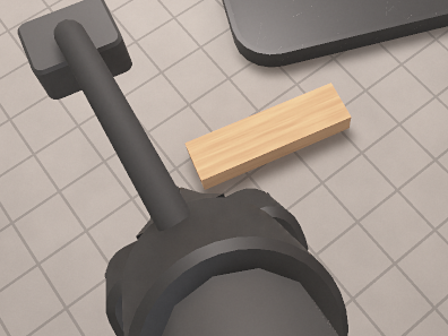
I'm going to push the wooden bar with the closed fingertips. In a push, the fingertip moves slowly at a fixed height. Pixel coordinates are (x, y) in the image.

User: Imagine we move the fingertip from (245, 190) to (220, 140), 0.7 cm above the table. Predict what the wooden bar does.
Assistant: It slides, and turns clockwise by about 25° (seen from above).
